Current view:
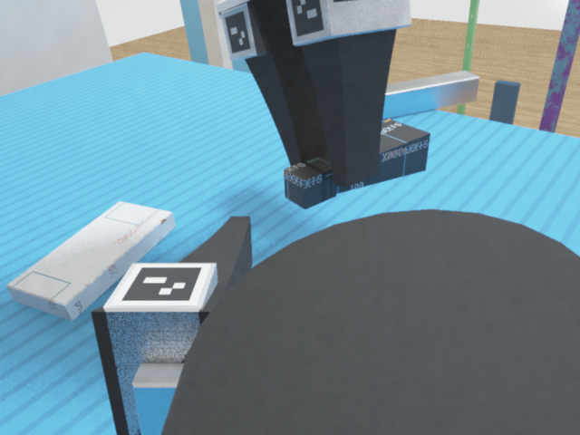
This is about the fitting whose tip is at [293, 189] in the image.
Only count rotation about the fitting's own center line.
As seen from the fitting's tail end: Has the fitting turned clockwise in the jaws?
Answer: No
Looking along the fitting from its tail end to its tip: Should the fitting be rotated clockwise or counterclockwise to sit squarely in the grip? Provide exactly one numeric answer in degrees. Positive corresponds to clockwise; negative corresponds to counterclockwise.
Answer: +16
